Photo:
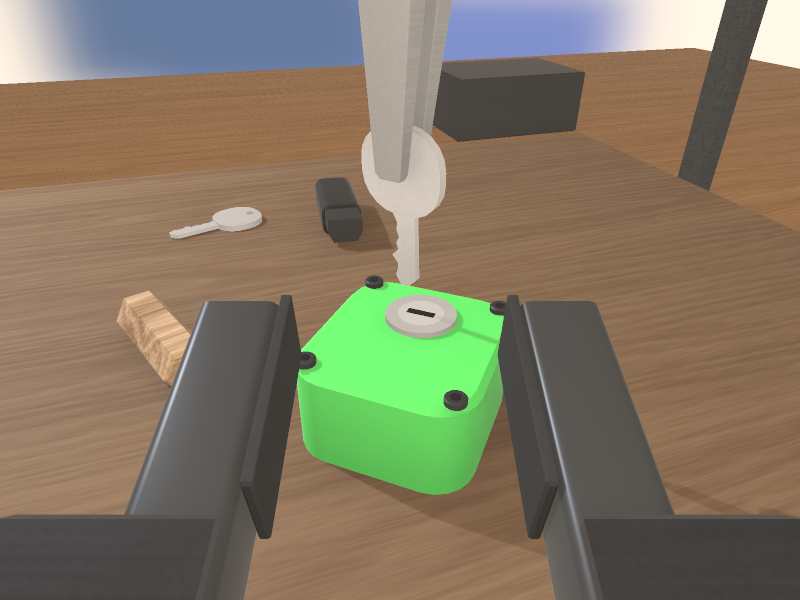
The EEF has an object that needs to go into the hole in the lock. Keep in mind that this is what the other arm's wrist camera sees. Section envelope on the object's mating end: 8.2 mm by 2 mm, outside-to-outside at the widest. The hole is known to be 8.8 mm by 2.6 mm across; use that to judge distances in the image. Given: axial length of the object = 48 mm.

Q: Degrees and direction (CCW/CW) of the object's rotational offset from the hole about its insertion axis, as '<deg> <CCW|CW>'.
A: 12.3 CW

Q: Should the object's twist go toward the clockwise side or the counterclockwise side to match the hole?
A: counterclockwise

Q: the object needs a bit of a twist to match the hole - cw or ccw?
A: ccw

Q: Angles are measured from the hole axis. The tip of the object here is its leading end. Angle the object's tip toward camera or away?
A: toward

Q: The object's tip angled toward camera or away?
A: away

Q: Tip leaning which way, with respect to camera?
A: Away from the camera.

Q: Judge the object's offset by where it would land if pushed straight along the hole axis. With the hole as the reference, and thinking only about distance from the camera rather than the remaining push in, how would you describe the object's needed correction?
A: Closer to the camera

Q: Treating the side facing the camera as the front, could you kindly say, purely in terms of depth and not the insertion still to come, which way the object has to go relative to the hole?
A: Toward the front

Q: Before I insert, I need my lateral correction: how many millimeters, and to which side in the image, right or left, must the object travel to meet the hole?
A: 4.7 mm, right

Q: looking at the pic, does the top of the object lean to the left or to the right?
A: left

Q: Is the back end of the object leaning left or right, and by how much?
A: Left, 2.2°
